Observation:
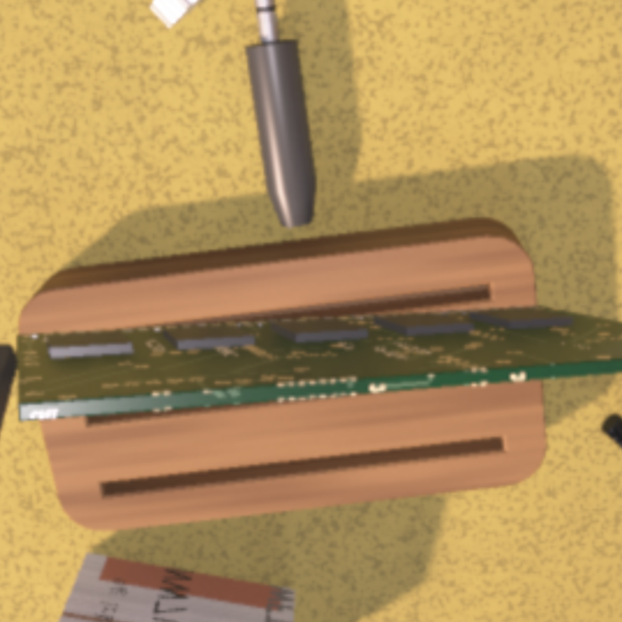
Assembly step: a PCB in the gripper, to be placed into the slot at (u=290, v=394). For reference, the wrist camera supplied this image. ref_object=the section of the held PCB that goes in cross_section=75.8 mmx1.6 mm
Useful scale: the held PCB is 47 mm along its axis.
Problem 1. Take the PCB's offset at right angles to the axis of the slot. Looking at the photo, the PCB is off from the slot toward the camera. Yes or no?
Yes
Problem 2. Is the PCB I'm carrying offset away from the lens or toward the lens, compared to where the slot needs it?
It's offset toward the lens.
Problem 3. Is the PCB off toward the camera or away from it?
toward
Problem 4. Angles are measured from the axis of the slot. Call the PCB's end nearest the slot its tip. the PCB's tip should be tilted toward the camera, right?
yes
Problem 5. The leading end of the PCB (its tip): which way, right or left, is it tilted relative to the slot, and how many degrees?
Left, 16°
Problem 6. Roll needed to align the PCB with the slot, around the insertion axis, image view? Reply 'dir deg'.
ccw 8
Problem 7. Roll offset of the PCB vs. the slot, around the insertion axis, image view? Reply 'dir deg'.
cw 8
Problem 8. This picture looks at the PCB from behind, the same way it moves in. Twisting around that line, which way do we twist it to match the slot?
Counterclockwise.
